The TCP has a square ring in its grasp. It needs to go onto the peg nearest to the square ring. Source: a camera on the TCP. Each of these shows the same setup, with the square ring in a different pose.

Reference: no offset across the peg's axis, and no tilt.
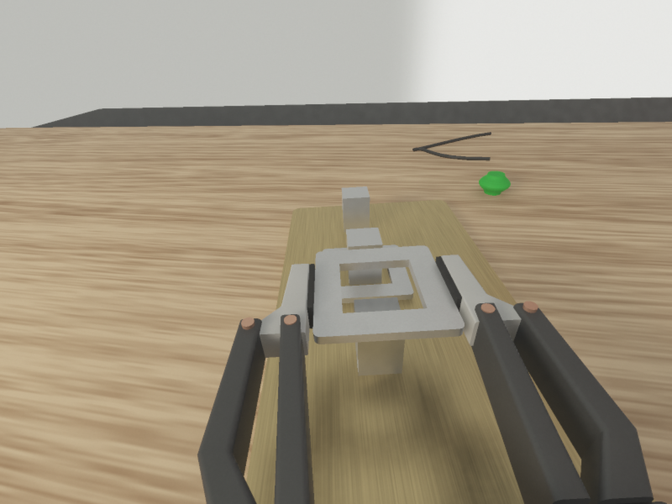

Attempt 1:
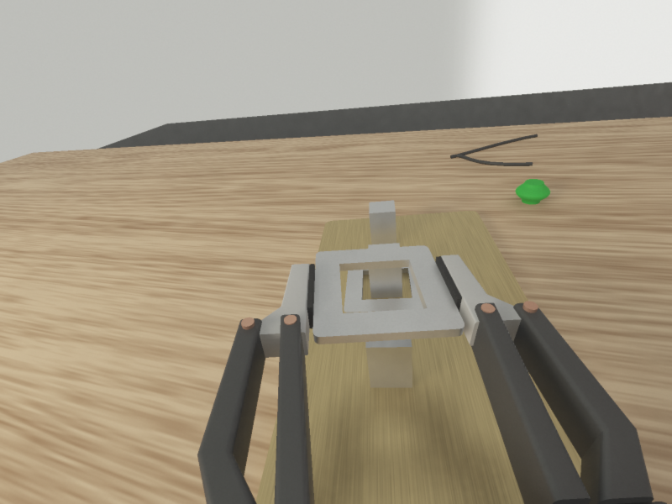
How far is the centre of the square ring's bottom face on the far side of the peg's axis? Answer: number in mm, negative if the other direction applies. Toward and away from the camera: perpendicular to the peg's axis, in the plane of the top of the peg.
-2.7
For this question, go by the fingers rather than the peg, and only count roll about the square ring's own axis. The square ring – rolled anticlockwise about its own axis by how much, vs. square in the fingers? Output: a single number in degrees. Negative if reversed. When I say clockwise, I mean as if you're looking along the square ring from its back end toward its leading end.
0.0
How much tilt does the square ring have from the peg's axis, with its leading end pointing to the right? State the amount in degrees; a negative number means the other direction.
-4.6
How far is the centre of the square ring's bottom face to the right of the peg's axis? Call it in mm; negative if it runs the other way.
-2.7
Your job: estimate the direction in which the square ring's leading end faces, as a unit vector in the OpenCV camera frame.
[0.05, 0.83, 0.55]

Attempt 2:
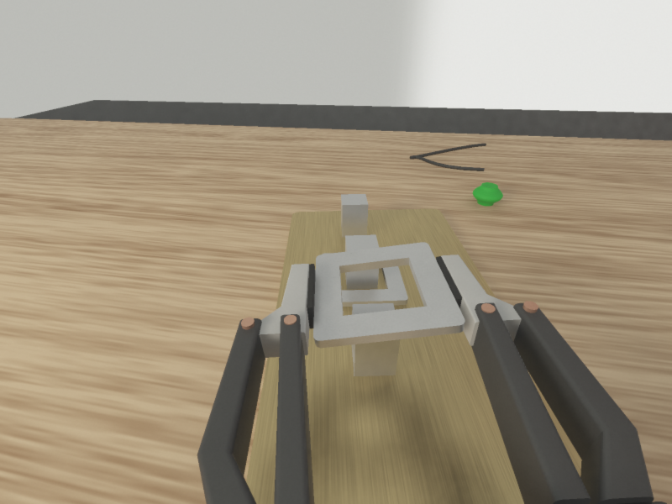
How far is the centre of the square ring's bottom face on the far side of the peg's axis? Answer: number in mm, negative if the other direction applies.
-5.3
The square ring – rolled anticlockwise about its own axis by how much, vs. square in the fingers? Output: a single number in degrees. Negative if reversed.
0.0
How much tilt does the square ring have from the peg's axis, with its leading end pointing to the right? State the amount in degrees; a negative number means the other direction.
6.5
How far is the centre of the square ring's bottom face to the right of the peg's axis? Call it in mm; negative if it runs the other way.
0.9
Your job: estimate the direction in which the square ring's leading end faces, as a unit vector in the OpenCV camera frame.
[0.13, 0.82, 0.55]

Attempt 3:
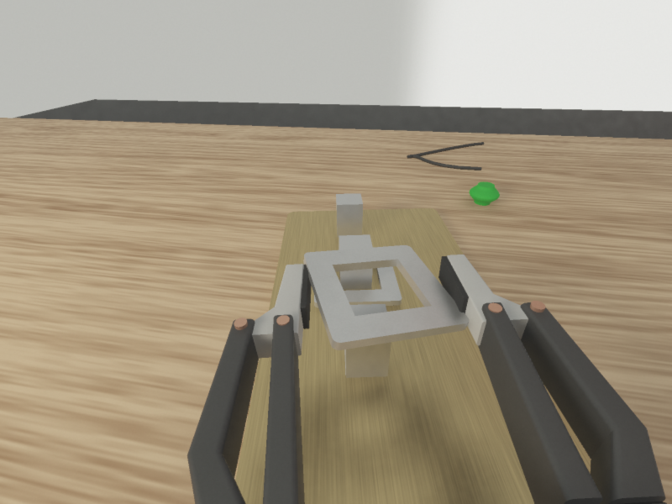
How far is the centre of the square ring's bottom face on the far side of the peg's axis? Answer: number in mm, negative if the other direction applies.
-3.7
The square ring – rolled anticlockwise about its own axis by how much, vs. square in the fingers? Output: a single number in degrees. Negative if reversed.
13.9
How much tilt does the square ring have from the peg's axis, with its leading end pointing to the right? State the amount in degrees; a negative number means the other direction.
-6.2
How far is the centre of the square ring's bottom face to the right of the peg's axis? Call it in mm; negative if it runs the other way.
4.0
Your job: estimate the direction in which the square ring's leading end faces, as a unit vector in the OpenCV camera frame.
[-0.10, 0.83, 0.55]

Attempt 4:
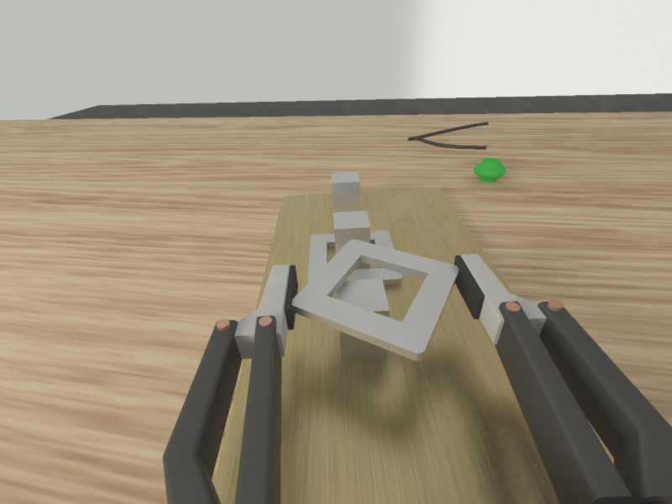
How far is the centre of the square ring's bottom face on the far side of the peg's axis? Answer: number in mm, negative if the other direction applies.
1.5
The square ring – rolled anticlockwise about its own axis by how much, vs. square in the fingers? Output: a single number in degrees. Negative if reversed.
-31.3
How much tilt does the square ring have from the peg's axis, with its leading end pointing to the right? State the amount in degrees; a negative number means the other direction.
-0.5
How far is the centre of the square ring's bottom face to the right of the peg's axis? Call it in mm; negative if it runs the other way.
7.3
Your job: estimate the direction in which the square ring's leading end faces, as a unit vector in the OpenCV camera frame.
[0.04, 0.83, 0.56]

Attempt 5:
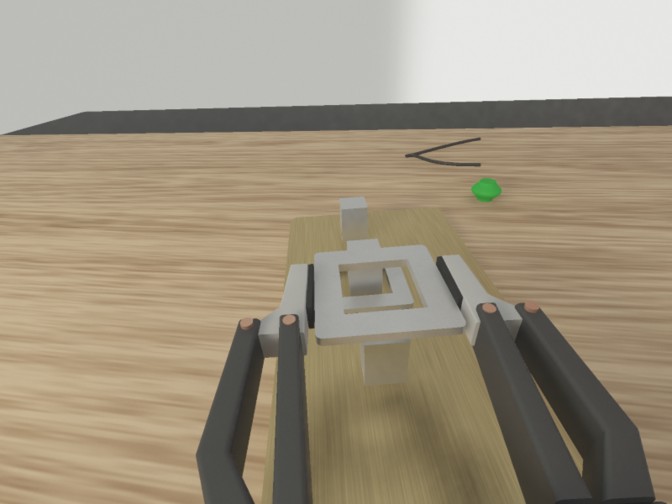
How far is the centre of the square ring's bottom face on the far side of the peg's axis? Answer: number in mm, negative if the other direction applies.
-1.4
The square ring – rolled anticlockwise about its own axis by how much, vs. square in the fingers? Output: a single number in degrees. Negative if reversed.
1.9
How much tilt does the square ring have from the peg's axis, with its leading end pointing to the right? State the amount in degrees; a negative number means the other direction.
0.0
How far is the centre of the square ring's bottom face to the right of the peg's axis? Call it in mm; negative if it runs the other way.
-2.4
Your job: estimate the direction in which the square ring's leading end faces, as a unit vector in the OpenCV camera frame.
[0.05, 0.83, 0.55]

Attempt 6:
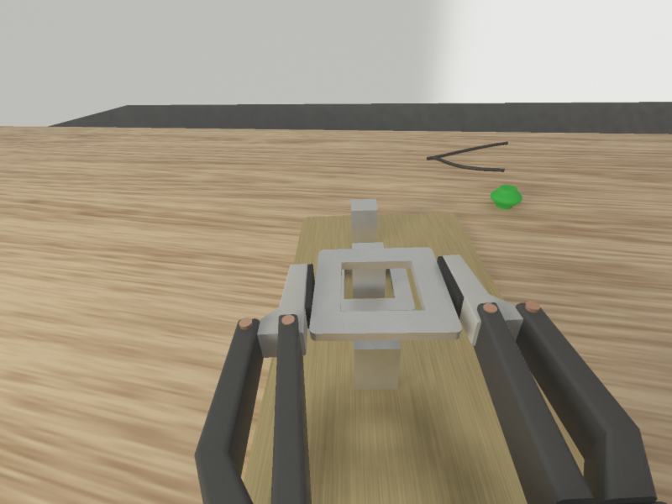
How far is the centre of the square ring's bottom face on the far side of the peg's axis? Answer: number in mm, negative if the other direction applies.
0.7
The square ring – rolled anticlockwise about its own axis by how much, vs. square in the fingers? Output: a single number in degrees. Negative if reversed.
-3.3
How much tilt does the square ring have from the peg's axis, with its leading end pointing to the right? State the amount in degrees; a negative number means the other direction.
-0.2
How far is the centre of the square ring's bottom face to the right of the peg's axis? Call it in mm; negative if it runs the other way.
1.0
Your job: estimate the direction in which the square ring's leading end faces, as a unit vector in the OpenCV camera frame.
[0.05, 0.83, 0.55]

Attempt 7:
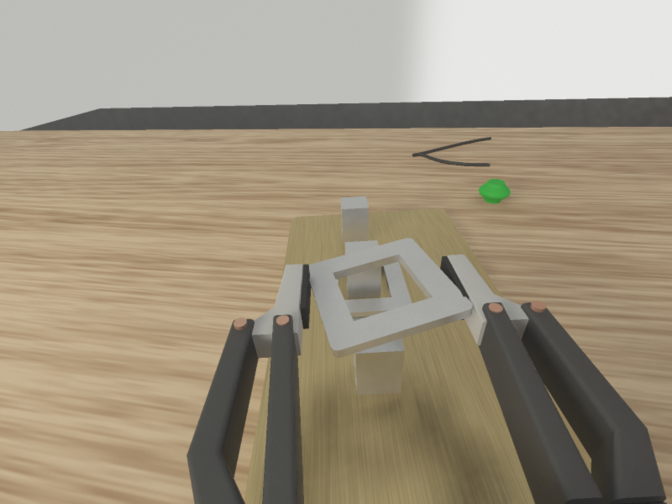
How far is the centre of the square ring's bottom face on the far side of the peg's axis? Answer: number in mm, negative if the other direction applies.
6.2
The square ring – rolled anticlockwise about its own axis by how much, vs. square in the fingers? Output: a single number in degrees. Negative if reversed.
13.0
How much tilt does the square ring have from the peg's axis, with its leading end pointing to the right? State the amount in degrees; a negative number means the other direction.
5.5
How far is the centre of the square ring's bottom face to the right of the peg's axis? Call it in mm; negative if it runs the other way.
0.7
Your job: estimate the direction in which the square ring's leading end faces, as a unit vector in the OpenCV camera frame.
[0.15, 0.82, 0.55]
